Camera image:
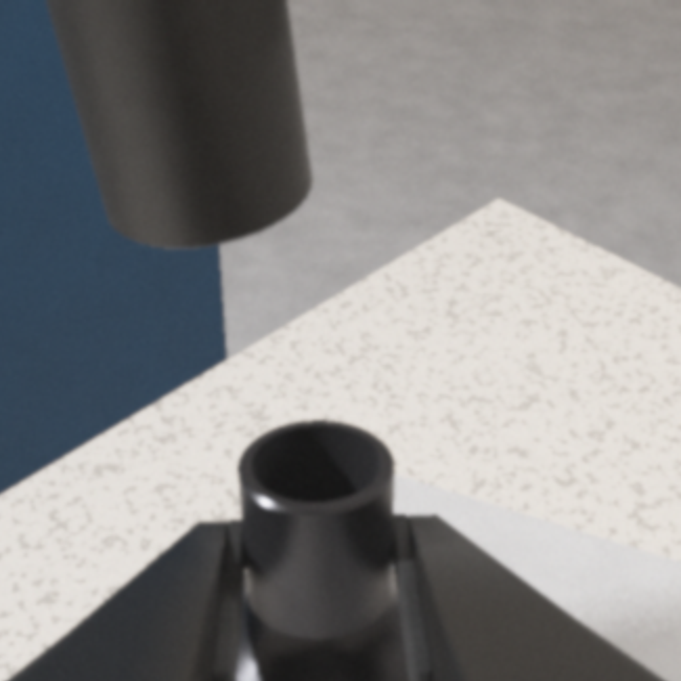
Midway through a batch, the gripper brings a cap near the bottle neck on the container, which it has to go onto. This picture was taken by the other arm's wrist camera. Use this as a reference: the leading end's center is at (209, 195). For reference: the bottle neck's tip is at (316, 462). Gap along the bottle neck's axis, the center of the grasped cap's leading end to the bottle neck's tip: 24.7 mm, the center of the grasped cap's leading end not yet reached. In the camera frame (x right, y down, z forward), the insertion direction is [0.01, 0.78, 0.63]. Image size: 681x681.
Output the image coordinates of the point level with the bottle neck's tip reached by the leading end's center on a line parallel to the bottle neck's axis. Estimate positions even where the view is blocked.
(227, 398)
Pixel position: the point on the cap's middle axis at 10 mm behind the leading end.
(189, 99)
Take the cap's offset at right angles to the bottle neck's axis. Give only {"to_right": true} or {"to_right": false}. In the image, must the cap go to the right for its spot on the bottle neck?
{"to_right": true}
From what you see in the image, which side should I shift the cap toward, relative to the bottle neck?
The right
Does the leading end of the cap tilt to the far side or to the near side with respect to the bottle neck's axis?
Far side
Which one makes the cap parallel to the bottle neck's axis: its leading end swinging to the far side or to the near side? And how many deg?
4.0° to the near side
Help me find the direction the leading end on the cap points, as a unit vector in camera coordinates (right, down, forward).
[0.11, 0.72, 0.68]
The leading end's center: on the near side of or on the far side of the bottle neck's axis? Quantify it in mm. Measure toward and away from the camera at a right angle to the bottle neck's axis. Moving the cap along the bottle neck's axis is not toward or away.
13 mm to the far side
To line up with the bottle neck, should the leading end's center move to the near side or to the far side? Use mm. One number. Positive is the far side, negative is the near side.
-13
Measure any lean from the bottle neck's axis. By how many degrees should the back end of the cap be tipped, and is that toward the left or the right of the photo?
6.2°, toward the right.
